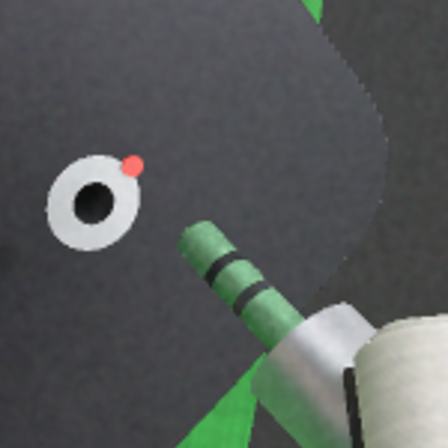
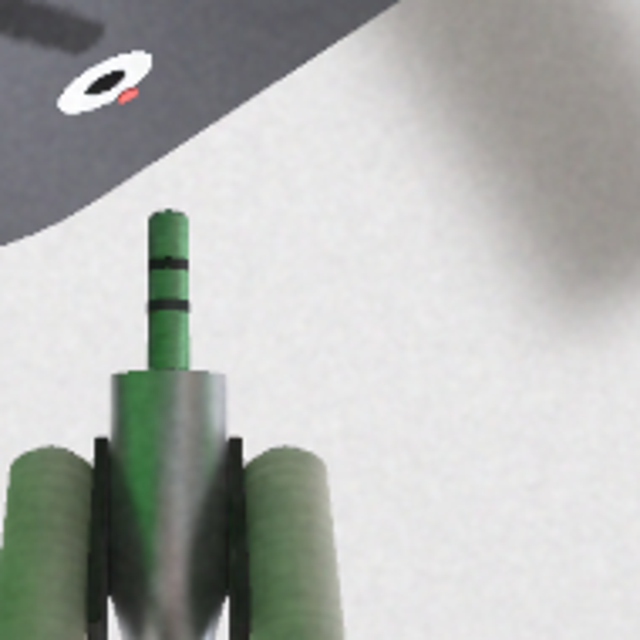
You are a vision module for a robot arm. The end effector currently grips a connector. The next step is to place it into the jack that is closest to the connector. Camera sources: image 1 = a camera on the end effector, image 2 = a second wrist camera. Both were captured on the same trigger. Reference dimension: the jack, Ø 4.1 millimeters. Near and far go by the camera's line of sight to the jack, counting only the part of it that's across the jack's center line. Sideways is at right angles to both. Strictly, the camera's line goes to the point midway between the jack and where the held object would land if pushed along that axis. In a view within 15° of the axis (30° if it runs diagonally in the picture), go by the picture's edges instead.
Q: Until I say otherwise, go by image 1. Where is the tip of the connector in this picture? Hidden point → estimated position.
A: (191, 233)

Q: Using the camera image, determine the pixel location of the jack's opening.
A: (93, 203)

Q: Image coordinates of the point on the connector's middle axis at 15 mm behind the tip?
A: (312, 360)

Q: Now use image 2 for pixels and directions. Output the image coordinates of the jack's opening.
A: (105, 82)

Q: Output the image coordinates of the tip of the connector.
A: (168, 213)

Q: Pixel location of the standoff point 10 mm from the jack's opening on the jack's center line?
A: (160, 180)

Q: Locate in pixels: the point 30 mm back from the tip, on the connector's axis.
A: (168, 569)

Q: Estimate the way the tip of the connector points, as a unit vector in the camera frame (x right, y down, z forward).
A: [0.00, -0.95, 0.32]

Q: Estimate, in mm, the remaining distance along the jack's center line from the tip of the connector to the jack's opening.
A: 12.1 mm

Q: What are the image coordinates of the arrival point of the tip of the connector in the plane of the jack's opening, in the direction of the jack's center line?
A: (104, 97)

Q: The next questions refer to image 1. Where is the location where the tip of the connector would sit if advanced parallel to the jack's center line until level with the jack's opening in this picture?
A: (123, 192)

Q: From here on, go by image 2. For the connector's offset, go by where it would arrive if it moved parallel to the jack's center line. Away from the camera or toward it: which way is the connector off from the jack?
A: away

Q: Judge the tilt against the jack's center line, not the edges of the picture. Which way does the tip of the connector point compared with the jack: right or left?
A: Right

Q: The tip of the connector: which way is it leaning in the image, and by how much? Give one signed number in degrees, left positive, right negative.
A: -28°
